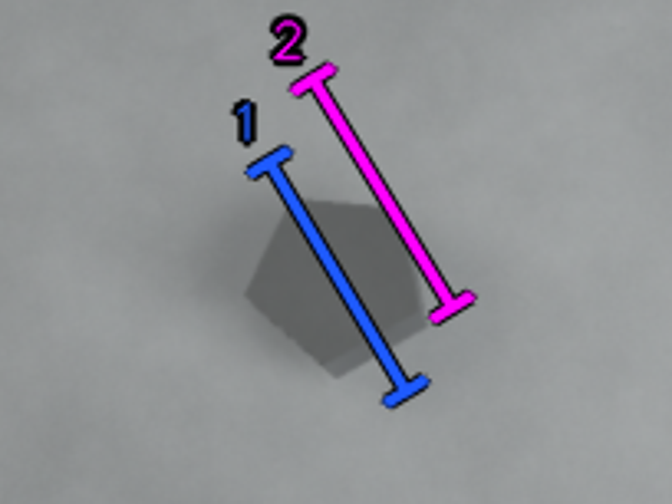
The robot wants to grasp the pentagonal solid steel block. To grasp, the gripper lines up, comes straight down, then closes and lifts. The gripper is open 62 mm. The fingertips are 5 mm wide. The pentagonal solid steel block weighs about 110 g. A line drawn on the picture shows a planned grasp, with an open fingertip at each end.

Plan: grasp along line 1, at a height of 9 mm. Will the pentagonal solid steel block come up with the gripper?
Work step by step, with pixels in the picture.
Open fingertips: (269, 162) and (406, 391)
Way in: clear.
The fingers overlap it by 6 mm from their tips.
Width at the pads: 36 mm
Once gripped, the pads press on it head-on.
Weight: about 110 g
Center of mass: (341, 283), 3 mm horizontally from the middle of where it's gripped
The pads can hold that.
Answer: Yes.
